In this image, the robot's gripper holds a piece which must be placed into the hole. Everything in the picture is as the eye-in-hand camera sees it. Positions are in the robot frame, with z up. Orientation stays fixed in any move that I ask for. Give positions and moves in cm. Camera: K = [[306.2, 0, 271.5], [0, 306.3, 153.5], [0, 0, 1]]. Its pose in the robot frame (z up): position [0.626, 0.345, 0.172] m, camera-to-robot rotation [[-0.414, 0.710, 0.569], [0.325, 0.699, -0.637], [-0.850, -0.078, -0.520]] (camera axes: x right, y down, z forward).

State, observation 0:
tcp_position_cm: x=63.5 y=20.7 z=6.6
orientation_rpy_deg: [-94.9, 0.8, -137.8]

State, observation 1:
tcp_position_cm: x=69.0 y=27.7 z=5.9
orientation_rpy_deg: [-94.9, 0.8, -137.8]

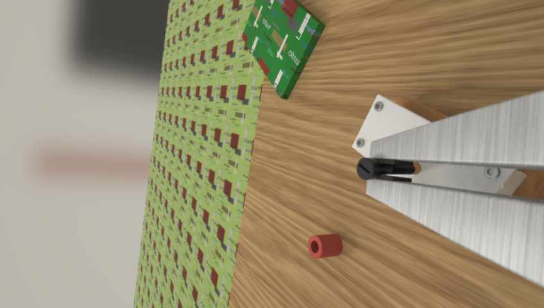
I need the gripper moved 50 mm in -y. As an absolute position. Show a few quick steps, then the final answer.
Now at x=69.0 y=27.7 z=5.9
Move by x=0.0 y=-5.0 z=0.0
x: 69.0 + 0.0 = 69.0
y: 27.7 - 5.0 = 22.7
z: 5.9 + 0.0 = 5.9
So: x=69.0 y=22.7 z=5.9

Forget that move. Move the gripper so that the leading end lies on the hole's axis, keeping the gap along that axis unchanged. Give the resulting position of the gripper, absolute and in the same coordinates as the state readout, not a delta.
x=68.9 y=27.7 z=5.9

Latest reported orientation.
[-94.9, 0.8, -137.8]
